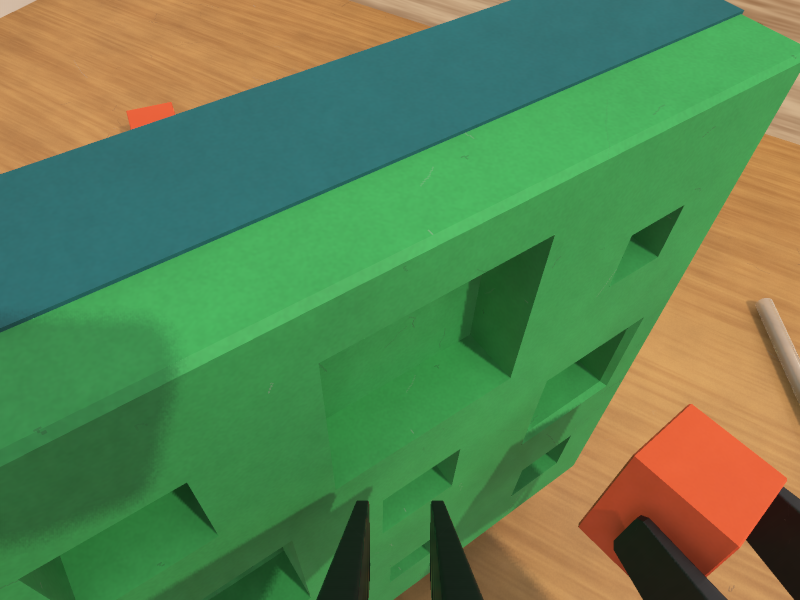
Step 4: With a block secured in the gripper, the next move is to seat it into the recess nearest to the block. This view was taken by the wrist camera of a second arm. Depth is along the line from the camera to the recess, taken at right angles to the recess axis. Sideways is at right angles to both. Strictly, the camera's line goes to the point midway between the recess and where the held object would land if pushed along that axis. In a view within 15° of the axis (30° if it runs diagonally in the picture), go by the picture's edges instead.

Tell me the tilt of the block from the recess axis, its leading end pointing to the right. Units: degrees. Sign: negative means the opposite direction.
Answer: -5
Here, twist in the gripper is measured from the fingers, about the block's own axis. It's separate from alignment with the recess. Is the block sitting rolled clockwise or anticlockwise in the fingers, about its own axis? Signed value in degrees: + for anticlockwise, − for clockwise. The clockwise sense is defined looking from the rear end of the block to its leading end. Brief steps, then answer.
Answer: Across its leading end, its midline runs from [607, 495] to [662, 428]
Square in the fingers, that would run from [611, 492] to [658, 431]
So it's rolled about 8° clockwise
So: -8
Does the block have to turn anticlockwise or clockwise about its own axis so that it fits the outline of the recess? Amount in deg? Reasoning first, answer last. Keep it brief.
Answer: Across its leading end, its midline runs from [607, 495] to [662, 428]
Matched to the recess, that would run from [616, 486] to [652, 437]
So it's rolled about 17° clockwise
So: 17° anticlockwise
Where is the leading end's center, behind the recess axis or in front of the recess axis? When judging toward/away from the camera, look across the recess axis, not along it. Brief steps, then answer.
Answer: Leading end at [633, 463], recess at [580, 383]
Gap along the axis ≈ 27.4 mm
Pushed straight in, it lands at [562, 391]
Its miss has a component of 6.1 px toward the viewer
Scale that way ≈ 0.84 px/mm
Offset = 6.1 / 0.84 = 7.3 mm
So: In front
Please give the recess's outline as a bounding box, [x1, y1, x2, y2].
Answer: [527, 324, 637, 438]
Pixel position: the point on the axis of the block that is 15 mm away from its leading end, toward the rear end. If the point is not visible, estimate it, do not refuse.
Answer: [680, 505]
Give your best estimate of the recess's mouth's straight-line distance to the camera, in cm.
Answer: 20.1 cm
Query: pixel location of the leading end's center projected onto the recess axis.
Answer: [649, 453]
